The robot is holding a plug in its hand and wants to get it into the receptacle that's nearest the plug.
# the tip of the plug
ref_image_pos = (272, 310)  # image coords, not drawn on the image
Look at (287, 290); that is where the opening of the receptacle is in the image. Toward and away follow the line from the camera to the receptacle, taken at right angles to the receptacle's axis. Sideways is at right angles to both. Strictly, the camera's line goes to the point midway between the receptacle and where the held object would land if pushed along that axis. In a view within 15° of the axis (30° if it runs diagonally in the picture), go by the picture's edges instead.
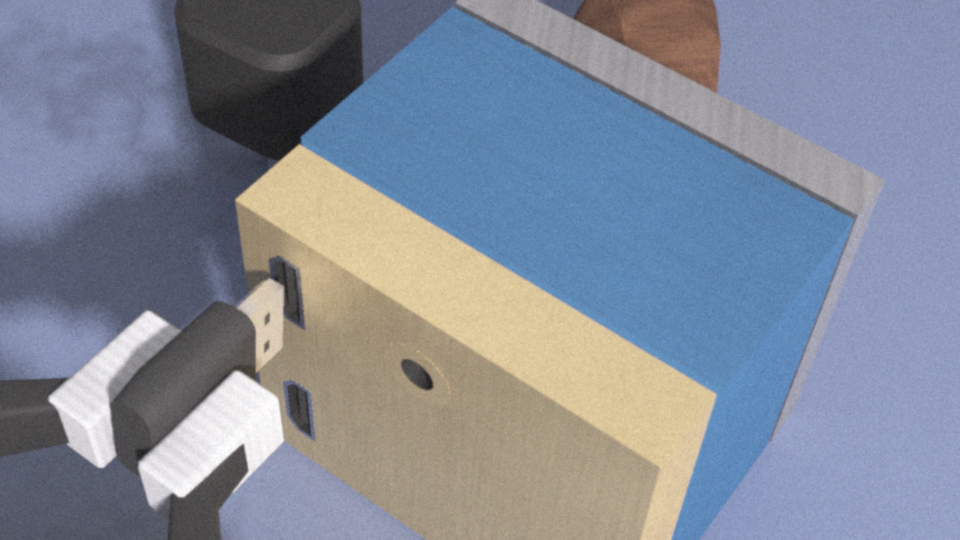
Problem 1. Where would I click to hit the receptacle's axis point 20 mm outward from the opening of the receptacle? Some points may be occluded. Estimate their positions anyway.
(197, 374)
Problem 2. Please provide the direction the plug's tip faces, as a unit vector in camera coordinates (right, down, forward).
[0.52, -0.56, 0.64]
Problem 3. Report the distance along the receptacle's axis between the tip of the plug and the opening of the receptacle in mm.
2.7 mm
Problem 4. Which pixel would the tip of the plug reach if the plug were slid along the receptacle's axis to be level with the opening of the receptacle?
(284, 299)
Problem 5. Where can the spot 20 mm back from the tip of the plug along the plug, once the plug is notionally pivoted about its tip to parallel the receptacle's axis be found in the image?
(182, 394)
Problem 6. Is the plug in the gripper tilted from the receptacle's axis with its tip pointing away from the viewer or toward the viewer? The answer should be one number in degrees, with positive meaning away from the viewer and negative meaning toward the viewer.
+9
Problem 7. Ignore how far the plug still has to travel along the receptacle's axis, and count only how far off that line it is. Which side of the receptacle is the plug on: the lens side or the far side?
the far side
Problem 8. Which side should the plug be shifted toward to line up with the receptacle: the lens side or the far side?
the lens side
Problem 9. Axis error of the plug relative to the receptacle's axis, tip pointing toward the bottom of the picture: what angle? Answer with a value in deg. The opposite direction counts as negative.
0
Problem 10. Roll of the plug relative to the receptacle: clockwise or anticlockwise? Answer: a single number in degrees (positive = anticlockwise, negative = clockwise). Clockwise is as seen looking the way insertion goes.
0
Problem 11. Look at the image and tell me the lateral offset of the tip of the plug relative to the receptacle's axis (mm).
3.1
